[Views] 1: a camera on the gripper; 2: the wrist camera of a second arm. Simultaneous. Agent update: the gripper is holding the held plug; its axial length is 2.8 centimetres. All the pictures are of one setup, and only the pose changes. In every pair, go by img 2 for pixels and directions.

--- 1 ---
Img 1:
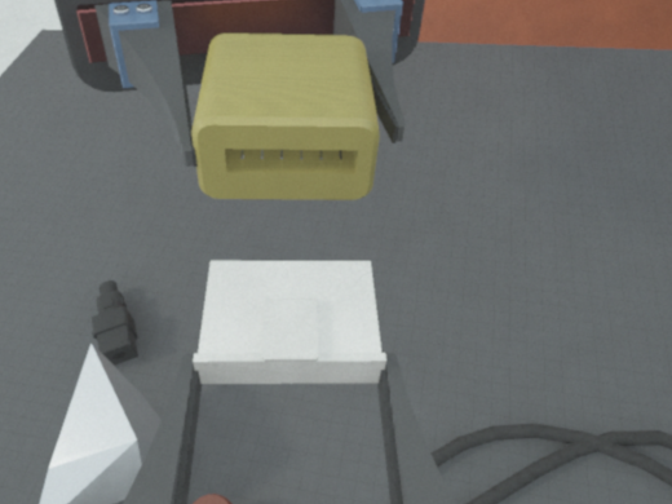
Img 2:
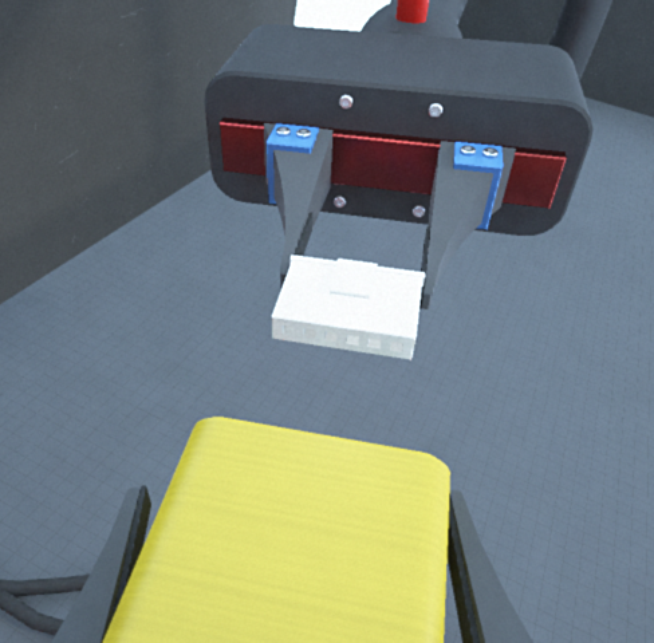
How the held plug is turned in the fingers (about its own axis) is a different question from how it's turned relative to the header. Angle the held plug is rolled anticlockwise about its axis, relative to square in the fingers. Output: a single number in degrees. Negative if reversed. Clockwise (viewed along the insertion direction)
0

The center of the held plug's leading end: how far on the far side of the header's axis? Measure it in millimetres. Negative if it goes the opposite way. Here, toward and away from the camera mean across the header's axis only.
0.0

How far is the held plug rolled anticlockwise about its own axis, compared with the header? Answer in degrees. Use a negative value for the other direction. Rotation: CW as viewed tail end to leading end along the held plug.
0

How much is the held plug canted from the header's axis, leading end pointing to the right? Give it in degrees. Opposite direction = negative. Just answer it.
0
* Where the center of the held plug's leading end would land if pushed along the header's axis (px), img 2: (311, 469)
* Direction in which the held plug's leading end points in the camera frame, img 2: [-0.21, 0.67, -0.71]
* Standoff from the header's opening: 43.3 mm

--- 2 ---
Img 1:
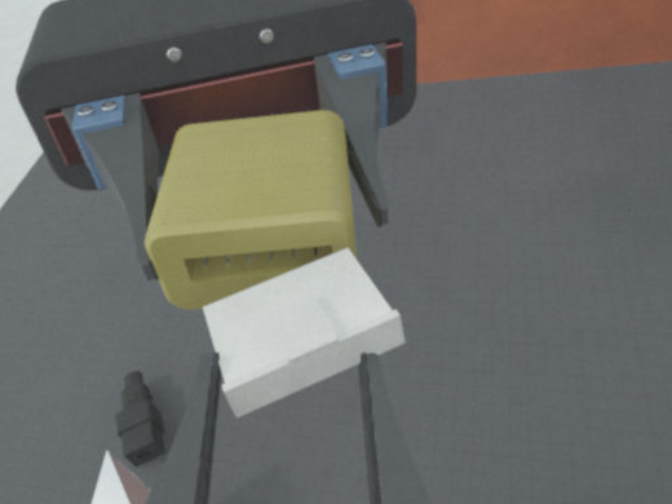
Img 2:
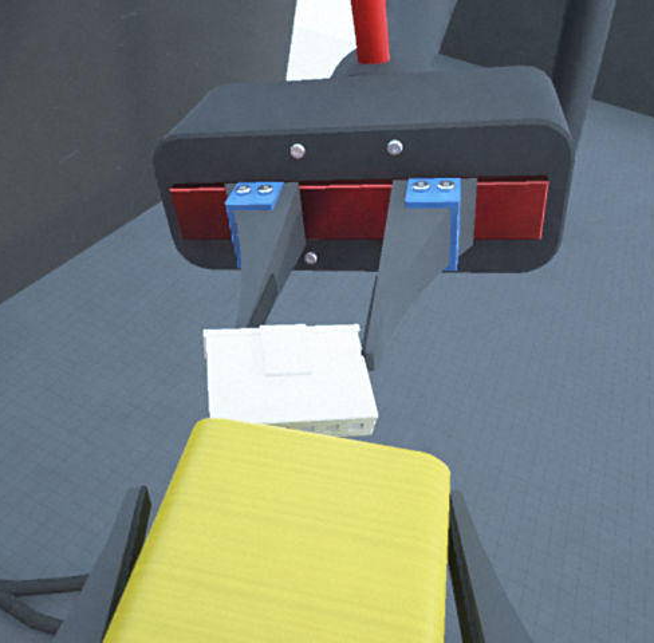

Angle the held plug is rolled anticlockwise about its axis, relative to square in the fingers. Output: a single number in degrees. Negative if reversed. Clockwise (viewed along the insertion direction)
15

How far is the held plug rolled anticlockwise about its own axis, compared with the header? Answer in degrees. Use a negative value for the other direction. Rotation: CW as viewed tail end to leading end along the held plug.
5

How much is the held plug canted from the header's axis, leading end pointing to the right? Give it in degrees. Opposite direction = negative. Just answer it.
20
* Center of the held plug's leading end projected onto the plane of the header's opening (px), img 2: (285, 464)
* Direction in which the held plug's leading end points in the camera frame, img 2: [0.13, 0.76, -0.64]
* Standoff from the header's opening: 9.6 mm

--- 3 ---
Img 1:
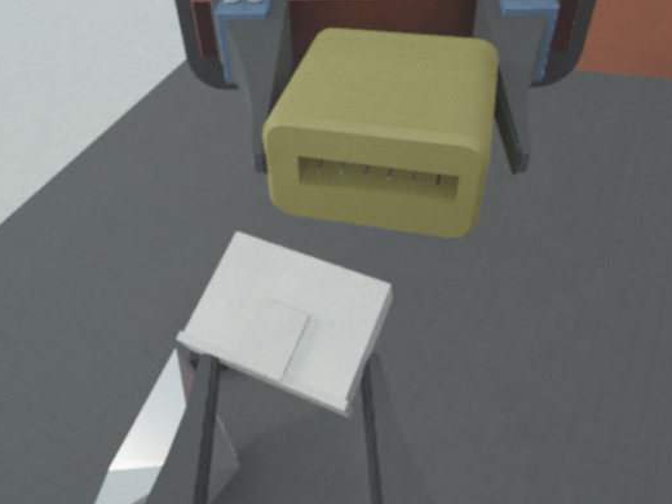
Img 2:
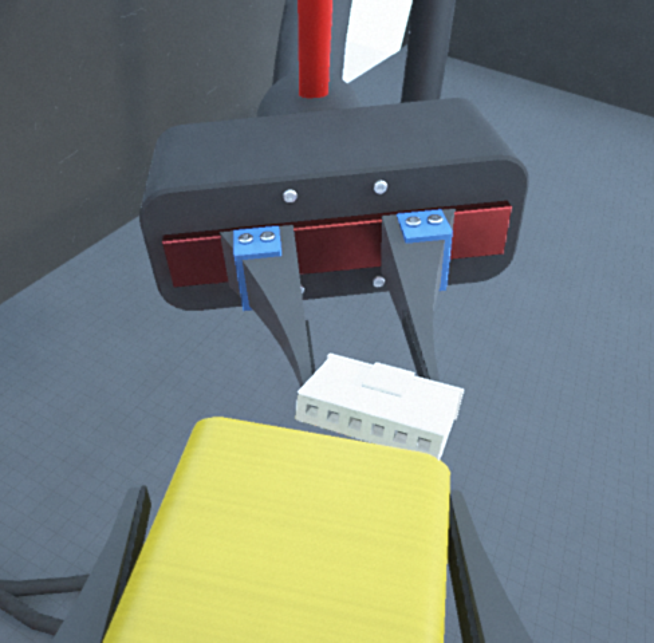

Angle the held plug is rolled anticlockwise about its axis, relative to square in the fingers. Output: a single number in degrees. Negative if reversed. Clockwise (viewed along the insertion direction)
13

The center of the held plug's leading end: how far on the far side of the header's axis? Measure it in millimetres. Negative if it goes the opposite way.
8.7

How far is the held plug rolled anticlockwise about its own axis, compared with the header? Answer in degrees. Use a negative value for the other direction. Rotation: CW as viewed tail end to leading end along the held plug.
0

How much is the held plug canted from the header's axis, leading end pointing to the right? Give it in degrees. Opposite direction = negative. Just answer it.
-12
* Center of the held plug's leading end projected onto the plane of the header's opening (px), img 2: (353, 500)
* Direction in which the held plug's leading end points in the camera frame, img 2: [-0.37, 0.31, -0.88]
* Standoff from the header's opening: 21.9 mm

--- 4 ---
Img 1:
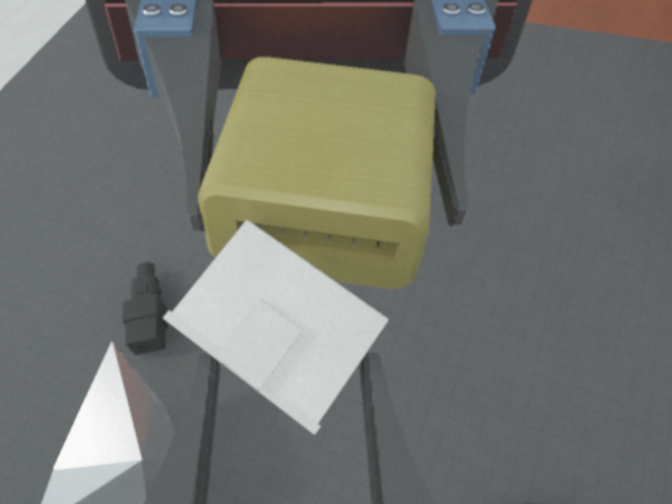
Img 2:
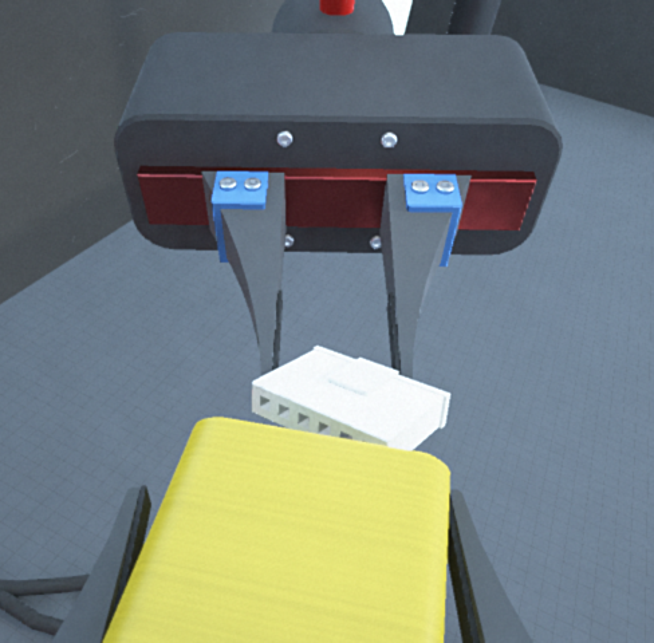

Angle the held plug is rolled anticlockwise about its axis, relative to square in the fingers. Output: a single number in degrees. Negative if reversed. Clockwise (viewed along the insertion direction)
3

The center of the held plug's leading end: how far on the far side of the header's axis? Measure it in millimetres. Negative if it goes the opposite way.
-2.4

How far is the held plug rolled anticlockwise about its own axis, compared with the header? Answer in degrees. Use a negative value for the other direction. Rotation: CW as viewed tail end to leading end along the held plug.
-7

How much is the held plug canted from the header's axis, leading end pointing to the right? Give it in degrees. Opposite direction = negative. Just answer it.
-29
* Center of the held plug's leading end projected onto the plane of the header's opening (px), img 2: (304, 461)
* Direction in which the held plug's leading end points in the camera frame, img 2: [-0.62, 0.28, -0.73]
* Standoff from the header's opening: 10.3 mm
